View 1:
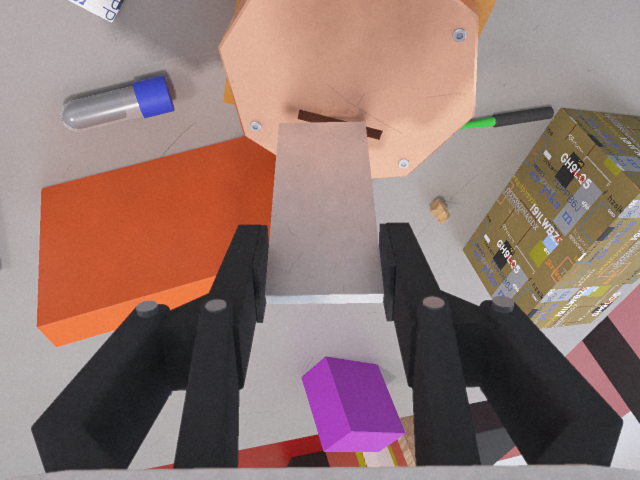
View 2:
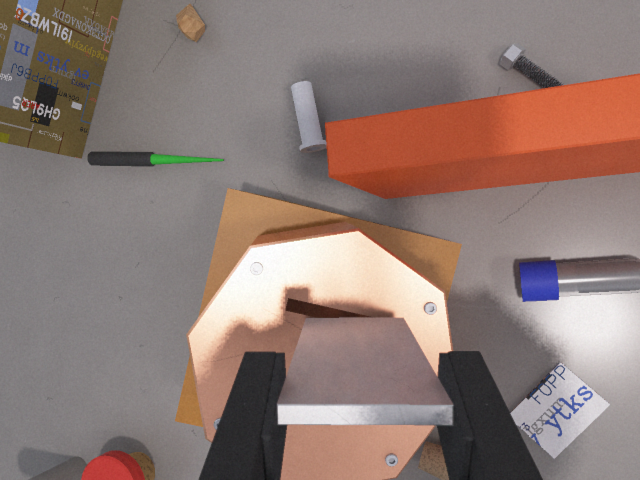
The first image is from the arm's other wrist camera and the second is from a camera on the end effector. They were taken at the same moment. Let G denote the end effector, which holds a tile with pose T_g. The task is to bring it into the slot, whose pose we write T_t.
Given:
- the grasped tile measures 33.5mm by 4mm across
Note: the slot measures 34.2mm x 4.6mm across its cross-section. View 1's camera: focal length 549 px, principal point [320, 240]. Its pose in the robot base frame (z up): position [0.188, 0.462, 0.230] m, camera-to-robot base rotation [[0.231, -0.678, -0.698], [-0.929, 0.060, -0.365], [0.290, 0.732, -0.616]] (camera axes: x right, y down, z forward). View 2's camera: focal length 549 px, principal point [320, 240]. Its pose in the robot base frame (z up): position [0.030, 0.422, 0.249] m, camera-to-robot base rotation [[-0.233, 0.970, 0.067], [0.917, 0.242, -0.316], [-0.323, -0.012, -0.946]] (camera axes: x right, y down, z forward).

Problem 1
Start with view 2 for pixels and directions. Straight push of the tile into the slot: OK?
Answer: No. Tilt the tile's tail end 5° to the right, pivoting on its tip. Turn it 14° clockwise, as seen from its tail end. Shift the tile 7 mm to the left and 2 mm toward the top of the picture. Then slide it straight in.
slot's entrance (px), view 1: [340, 124]
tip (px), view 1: [322, 126]
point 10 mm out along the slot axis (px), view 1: [338, 139]
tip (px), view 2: [354, 323]
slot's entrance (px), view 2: [334, 315]
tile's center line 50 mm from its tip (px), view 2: [359, 363]
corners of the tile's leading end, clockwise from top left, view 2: [306, 317], [403, 317], [403, 328], [306, 329]
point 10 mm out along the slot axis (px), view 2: [336, 321]
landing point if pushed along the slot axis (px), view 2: [353, 320]
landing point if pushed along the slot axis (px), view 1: [323, 119]
